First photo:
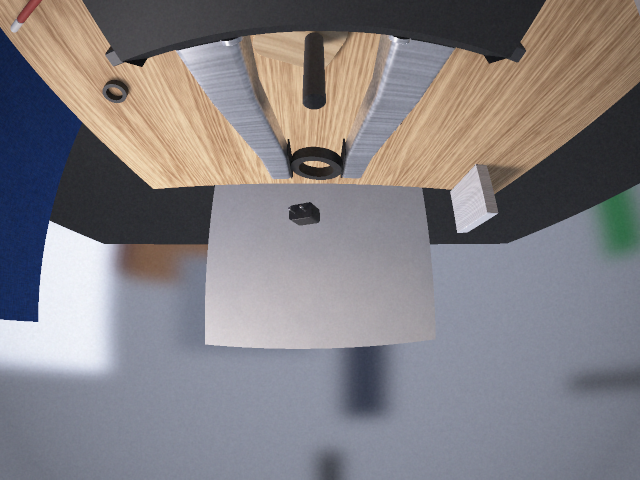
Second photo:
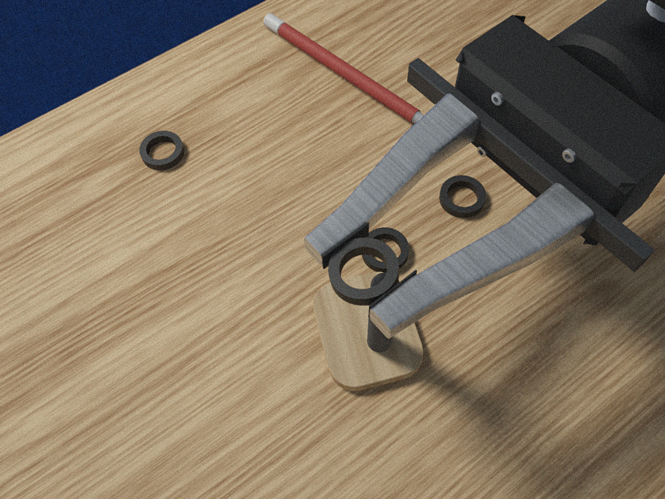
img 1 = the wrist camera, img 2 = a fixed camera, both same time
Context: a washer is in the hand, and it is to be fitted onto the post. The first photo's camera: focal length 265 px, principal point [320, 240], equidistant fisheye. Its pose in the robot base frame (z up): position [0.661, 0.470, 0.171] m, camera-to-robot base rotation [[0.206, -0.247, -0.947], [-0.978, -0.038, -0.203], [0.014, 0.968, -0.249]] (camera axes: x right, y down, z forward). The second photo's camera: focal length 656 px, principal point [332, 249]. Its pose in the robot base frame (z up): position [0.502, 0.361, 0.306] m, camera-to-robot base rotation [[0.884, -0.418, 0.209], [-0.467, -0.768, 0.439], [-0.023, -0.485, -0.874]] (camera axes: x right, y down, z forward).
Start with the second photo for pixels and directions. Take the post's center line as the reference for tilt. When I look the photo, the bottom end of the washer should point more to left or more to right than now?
left
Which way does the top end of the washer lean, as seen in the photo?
Left
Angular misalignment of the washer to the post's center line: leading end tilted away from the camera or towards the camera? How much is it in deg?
Towards, 2°
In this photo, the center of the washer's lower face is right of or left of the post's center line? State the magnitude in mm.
Left, 8 mm
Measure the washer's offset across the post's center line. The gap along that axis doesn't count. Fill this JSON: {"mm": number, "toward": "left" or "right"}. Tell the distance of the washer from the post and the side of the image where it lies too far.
{"mm": 8, "toward": "left"}
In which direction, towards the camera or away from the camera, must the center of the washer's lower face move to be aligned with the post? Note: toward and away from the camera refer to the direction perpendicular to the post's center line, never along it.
Away
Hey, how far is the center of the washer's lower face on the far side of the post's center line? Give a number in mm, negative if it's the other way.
-10
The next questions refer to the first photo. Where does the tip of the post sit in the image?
[314, 103]
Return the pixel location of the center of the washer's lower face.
[317, 159]
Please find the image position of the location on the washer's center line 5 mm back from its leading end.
[316, 168]
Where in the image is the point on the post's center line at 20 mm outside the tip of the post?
[314, 134]
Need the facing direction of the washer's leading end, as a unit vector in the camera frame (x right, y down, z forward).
[0.09, -0.98, 0.20]
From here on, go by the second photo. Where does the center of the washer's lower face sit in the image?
[364, 275]
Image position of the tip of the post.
[385, 284]
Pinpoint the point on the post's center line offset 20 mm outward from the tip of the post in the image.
[388, 260]
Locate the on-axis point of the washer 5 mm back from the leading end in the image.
[363, 267]
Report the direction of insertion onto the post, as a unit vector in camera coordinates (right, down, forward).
[0.02, 0.49, 0.87]
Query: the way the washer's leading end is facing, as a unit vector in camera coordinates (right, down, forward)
[0.13, 0.52, 0.84]
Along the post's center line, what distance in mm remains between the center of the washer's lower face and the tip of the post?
25 mm
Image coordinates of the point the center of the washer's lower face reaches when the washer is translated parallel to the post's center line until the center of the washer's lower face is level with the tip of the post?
[363, 305]
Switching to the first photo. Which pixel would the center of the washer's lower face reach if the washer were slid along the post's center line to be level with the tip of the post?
[316, 119]
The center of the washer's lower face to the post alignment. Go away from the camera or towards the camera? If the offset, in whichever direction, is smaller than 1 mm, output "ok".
Towards
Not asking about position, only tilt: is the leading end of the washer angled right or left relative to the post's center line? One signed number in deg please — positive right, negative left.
6
